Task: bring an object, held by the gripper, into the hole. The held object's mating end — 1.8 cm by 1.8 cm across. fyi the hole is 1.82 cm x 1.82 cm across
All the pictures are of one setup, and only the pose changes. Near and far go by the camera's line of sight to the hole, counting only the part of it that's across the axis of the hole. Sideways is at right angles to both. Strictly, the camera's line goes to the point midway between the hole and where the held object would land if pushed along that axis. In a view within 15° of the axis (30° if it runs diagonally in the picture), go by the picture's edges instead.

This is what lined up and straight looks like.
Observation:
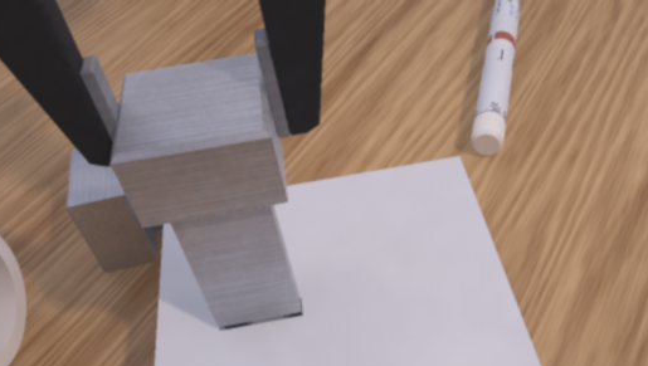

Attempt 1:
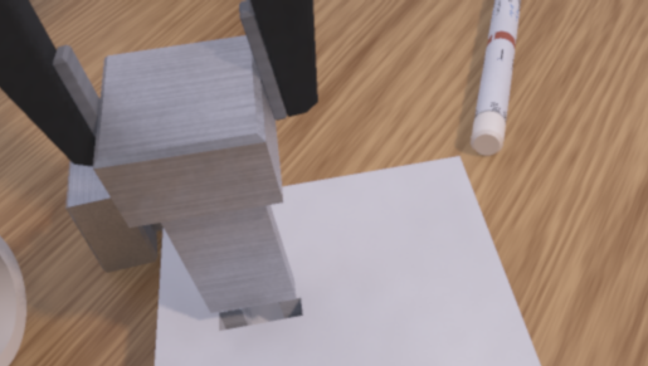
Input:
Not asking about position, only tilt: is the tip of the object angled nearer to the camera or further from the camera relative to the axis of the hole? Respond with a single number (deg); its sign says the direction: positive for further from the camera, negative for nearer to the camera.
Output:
7
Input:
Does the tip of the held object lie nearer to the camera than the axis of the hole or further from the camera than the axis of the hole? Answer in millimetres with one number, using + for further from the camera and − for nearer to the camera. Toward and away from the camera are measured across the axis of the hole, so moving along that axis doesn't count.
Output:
0.0
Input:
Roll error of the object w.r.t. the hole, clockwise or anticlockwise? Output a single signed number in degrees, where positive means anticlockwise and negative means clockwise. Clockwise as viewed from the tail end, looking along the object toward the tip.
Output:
-1
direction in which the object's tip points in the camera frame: [0.05, 0.53, 0.85]

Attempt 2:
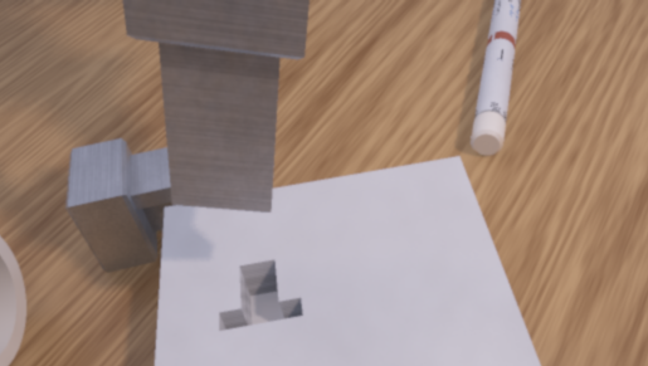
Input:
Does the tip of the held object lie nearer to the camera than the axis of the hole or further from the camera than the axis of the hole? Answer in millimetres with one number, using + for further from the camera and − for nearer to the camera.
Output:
4.6
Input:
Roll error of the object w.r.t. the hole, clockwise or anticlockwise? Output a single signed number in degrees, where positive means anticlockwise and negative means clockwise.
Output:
-6
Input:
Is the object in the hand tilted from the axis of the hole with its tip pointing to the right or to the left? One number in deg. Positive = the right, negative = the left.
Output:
-15
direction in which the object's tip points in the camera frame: [-0.18, 0.66, 0.73]

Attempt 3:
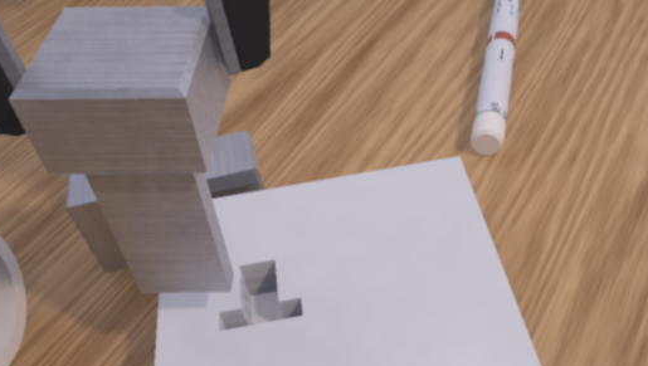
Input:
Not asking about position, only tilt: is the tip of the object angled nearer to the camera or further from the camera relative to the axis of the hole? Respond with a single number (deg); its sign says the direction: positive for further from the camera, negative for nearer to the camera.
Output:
2
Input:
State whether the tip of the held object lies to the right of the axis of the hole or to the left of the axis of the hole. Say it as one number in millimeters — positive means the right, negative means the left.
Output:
-10.3
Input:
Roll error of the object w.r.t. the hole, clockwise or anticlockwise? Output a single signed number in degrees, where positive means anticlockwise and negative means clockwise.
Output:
-10
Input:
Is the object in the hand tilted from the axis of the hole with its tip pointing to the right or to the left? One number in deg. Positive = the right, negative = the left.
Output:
-3
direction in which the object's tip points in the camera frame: [0.01, 0.63, 0.78]

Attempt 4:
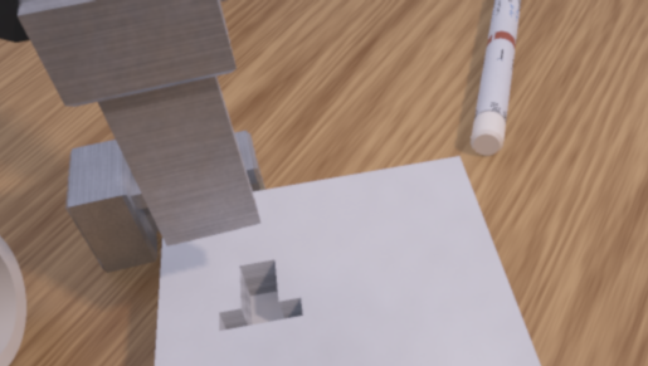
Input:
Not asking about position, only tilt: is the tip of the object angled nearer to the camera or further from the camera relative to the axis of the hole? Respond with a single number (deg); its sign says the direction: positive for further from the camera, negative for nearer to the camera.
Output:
0
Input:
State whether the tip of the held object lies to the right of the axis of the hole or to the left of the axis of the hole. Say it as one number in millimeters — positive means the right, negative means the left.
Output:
-3.3
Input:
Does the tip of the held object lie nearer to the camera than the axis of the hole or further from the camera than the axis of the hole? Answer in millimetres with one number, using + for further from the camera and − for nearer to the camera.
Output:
3.8
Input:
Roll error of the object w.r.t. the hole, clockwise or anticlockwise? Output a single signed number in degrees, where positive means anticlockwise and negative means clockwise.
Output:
6
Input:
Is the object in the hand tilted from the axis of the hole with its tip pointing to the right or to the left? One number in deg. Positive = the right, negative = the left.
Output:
0
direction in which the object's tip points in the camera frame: [0.07, 0.63, 0.77]

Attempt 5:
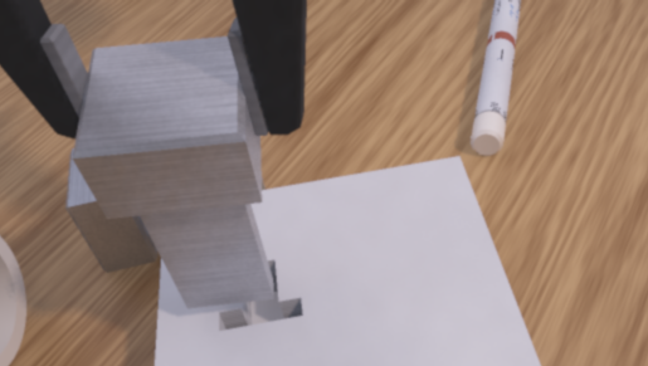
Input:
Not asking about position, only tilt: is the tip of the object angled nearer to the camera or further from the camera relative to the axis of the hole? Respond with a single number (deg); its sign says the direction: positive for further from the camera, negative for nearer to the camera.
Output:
7
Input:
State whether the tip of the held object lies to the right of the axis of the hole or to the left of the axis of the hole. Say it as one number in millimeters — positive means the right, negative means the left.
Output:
-4.0
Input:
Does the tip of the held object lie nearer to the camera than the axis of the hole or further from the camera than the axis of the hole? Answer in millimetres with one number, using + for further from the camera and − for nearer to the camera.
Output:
2.6
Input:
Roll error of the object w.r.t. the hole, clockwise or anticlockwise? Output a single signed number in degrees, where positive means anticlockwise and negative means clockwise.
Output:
-3
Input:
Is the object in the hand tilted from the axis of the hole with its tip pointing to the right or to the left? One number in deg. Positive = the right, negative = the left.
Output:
-1
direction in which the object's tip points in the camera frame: [0.01, 0.54, 0.84]

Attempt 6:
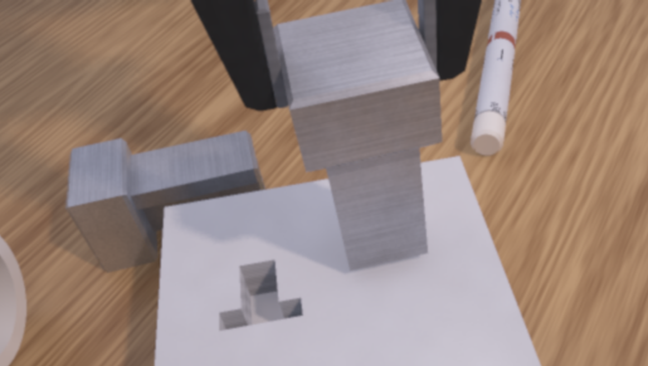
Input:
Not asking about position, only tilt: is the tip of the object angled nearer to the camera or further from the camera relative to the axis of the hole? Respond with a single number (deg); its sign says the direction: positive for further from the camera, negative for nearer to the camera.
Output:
3
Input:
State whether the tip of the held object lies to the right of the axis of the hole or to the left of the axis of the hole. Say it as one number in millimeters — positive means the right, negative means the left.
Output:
30.0
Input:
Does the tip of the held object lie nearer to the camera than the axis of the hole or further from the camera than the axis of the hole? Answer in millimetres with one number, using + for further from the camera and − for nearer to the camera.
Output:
7.1
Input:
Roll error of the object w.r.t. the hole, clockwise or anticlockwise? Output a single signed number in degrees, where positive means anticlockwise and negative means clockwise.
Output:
2
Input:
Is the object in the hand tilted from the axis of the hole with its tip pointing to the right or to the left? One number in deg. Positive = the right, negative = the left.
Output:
2
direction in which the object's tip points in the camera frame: [0.09, 0.59, 0.80]

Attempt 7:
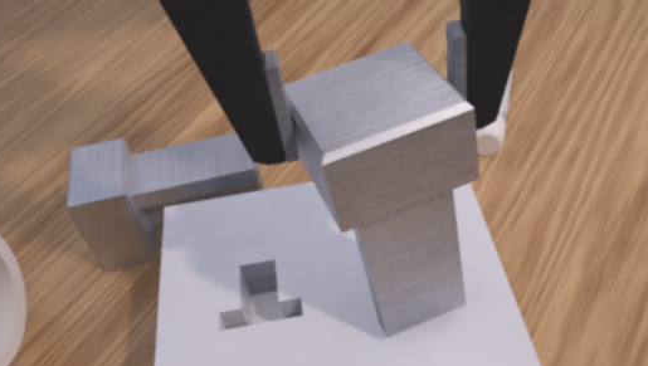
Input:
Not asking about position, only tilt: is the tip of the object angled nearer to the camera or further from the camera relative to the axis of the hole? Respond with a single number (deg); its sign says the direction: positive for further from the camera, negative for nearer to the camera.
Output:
-3
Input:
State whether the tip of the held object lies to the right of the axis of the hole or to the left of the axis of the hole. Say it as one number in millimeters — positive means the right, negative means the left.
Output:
32.2
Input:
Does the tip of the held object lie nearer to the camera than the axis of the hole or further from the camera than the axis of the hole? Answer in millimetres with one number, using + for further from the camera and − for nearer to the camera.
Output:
-11.6
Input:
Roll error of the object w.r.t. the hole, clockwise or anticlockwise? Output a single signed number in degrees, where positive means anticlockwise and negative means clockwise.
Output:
12
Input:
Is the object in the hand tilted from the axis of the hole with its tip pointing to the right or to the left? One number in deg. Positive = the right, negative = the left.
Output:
4
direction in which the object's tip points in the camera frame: [0.15, 0.66, 0.74]
